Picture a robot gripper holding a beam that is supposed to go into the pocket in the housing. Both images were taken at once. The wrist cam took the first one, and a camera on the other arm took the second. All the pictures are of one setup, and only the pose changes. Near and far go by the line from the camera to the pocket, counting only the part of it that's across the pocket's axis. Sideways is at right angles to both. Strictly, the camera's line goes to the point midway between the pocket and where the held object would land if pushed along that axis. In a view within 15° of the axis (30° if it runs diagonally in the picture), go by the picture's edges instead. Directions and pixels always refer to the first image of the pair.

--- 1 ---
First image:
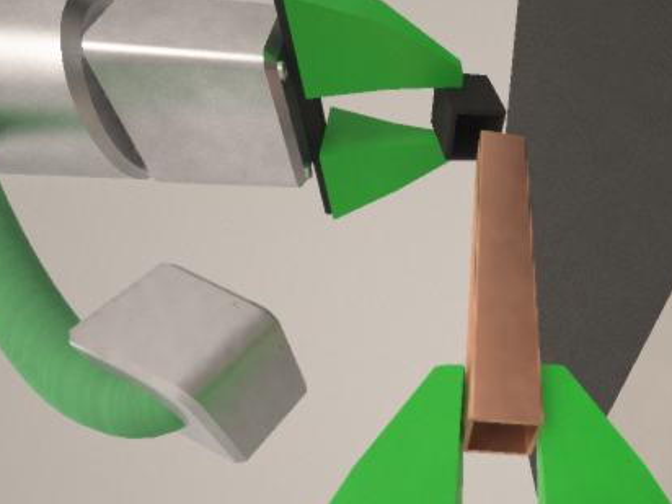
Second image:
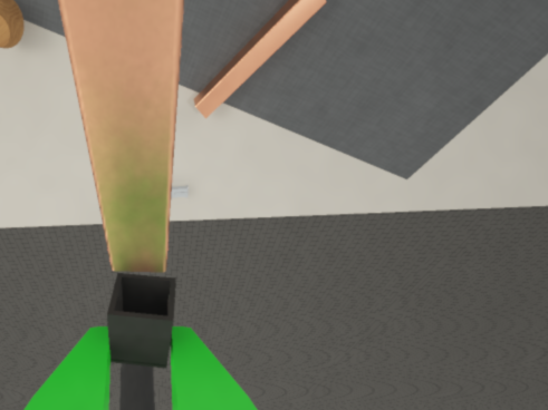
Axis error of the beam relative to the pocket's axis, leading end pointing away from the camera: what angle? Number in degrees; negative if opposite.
11.5

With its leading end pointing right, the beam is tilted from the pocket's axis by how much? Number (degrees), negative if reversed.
14.1

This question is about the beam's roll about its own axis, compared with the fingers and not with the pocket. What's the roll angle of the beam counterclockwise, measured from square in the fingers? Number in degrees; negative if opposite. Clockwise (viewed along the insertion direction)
-8.9
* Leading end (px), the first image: (500,154)
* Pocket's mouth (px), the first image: (475,136)

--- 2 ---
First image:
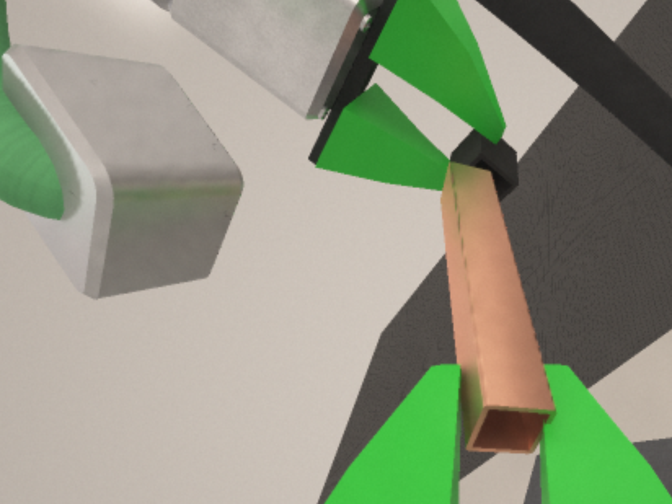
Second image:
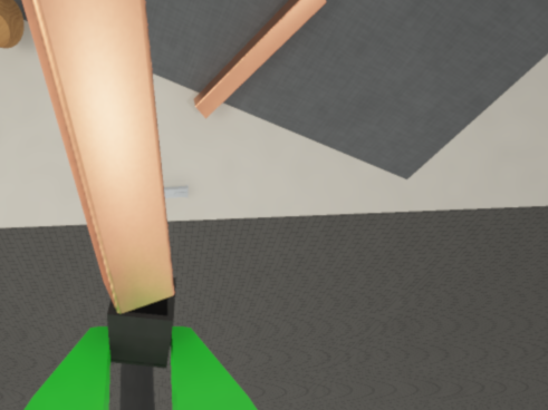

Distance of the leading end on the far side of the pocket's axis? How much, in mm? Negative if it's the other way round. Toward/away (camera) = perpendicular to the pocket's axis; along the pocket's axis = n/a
-6

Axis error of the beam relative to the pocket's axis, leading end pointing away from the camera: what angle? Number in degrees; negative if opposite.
7.5

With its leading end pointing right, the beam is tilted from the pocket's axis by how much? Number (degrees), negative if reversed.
-6.7

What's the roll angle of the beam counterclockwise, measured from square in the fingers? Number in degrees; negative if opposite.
-17.3
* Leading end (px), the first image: (465,187)
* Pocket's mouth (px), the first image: (483,186)
